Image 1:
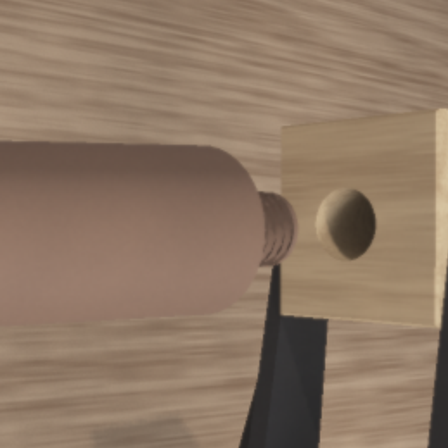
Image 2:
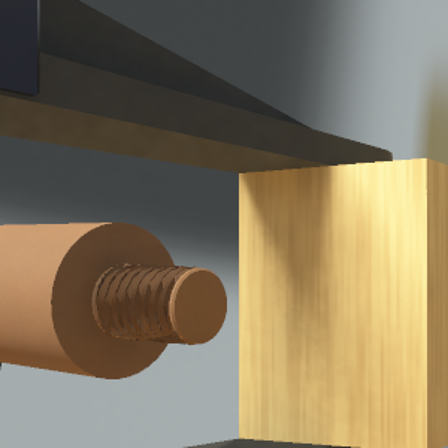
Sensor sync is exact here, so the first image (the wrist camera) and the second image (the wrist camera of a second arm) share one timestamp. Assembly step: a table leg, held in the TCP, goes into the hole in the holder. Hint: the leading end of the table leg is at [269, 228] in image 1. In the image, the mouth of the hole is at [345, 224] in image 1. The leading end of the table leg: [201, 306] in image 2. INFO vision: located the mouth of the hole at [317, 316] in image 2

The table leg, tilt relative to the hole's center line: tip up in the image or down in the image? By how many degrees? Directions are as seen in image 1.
up, 1°
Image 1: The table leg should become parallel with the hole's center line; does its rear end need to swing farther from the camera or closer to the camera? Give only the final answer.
farther
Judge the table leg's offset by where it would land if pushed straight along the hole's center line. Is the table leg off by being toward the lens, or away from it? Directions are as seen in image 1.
Toward the lens, 2 mm.
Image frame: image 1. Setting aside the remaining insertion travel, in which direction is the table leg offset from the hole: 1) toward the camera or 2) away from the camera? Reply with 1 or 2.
1
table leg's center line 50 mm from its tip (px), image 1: [87, 232]
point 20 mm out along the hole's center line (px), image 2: [234, 315]
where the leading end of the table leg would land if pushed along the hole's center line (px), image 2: [314, 306]
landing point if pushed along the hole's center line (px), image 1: [351, 228]
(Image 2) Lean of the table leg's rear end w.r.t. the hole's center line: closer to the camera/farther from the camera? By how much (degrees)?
closer, 1°
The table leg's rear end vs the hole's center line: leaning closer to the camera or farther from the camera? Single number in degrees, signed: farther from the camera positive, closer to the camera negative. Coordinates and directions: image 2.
-1
